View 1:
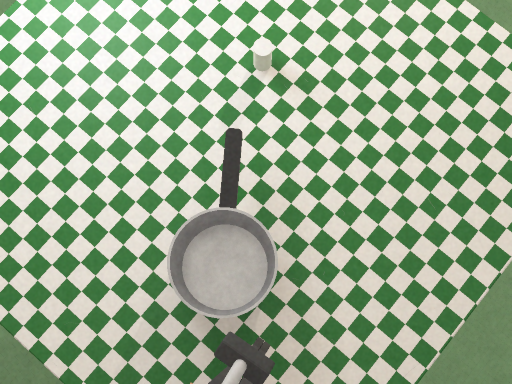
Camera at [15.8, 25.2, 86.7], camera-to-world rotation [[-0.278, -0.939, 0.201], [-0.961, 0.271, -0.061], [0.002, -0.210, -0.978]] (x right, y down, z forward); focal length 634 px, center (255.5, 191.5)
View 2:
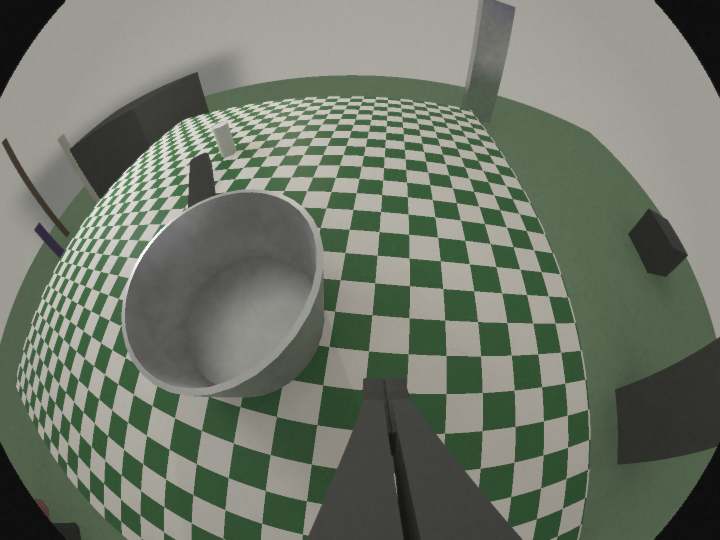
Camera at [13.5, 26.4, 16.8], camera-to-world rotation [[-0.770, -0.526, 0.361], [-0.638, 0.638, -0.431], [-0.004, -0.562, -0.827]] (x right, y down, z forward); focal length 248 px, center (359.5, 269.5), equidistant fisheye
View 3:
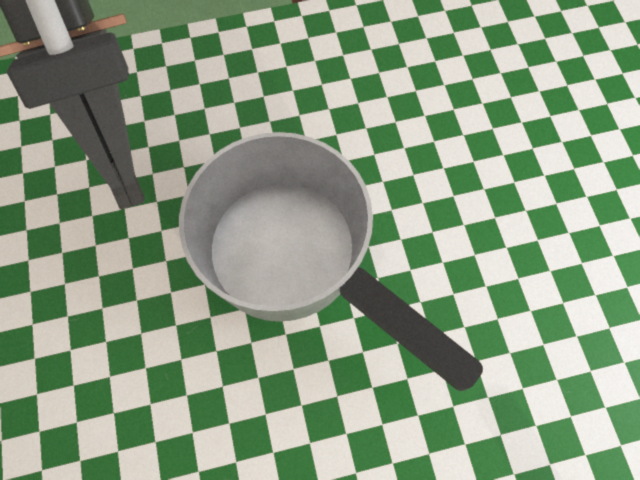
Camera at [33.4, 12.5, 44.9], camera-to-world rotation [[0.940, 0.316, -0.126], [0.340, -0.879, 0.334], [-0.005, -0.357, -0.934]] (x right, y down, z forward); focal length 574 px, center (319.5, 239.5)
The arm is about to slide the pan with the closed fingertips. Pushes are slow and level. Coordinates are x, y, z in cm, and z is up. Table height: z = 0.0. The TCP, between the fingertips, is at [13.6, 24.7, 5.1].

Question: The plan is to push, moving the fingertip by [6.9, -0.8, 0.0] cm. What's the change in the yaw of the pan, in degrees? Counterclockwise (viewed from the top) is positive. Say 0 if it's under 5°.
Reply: 10

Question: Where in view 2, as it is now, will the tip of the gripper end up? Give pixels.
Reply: [291, 293]

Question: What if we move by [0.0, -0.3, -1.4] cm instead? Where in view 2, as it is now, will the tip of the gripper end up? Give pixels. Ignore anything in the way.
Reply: [384, 387]

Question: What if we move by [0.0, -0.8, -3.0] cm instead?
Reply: [387, 384]
